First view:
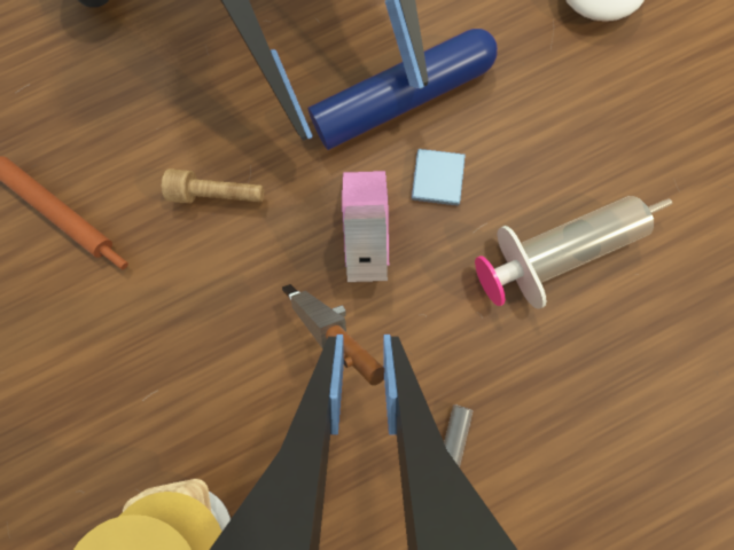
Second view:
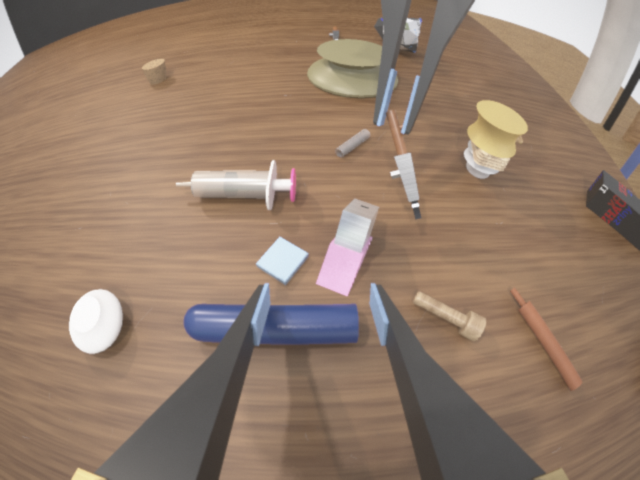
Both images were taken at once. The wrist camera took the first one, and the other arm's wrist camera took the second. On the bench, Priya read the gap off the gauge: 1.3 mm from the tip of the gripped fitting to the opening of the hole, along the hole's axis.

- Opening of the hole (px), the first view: [364, 260]
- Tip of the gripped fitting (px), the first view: [286, 287]
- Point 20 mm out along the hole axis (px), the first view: [364, 279]
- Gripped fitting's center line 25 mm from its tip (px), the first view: [313, 313]
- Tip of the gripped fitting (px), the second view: [418, 218]
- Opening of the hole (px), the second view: [364, 207]
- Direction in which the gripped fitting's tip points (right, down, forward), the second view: [0.27, 0.94, 0.18]
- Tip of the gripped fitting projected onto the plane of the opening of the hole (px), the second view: [417, 220]
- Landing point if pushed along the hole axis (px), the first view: [286, 285]
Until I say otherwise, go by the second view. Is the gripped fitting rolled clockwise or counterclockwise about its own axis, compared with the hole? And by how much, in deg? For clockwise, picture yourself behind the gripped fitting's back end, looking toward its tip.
Unclear from this view: somewhere between 12° clockwise and 18° counterclockwise. A closer look or another angle would help.
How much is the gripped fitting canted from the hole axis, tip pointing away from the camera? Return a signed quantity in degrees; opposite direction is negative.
-7
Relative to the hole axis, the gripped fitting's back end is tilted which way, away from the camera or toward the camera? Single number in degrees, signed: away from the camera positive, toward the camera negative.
7
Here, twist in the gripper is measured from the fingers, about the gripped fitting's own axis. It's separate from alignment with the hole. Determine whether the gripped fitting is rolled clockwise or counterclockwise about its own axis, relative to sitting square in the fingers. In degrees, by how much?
Hard to tell from this view: somewhere between 19° clockwise and 11° counterclockwise. I'd look again from closer, or from another side.
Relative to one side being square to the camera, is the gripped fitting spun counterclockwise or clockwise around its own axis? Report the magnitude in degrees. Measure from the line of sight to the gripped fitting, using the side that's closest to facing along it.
Can't tell exactly from this view: somewhere between 16° clockwise and 56° counterclockwise. I'd look again from closer, or from another side.
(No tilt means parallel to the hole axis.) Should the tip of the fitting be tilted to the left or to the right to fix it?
The tip should be tilted to the left.
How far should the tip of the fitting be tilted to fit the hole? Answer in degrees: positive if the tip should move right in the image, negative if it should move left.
-32°
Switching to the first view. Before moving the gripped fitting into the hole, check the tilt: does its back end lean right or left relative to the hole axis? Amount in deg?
33° right
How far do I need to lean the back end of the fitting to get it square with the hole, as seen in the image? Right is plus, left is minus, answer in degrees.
-33°
